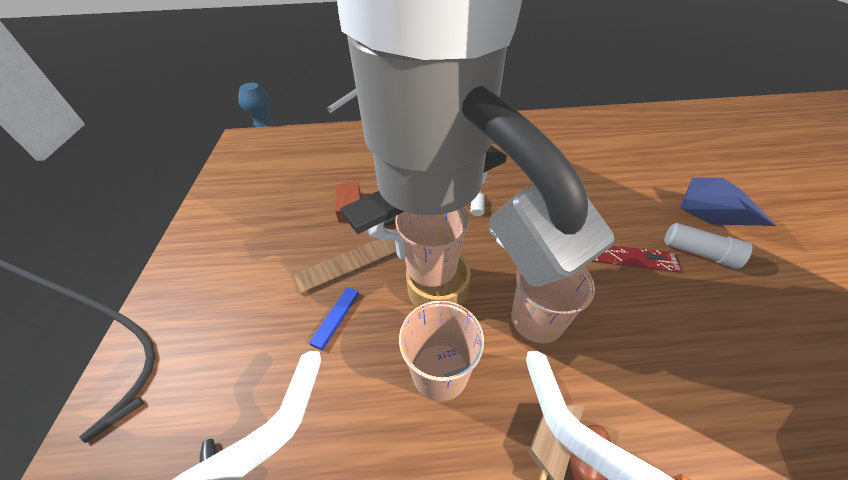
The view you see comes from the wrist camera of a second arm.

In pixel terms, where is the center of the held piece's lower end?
[431, 265]
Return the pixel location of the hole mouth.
[438, 271]
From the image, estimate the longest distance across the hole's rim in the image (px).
57 px
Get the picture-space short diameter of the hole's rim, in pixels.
46 px
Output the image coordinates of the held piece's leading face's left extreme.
[406, 265]
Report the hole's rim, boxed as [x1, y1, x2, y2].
[409, 249, 466, 296]
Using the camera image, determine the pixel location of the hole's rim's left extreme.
[409, 271]
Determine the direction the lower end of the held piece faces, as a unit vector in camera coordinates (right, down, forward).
[0.01, 0.66, 0.75]
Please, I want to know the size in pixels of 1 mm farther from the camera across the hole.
1.1
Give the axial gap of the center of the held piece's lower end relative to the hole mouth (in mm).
2 mm
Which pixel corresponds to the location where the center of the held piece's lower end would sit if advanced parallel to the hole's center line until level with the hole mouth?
[431, 266]
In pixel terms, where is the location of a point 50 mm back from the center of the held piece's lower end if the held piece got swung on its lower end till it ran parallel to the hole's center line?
[431, 218]
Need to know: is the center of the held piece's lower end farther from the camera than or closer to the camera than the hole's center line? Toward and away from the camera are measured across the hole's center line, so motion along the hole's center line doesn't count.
Farther
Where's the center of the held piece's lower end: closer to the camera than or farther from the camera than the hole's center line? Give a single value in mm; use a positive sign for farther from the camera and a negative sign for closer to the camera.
+5
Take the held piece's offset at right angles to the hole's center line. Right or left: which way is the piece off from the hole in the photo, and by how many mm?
Left, 5 mm
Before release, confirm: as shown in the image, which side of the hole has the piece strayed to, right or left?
Left
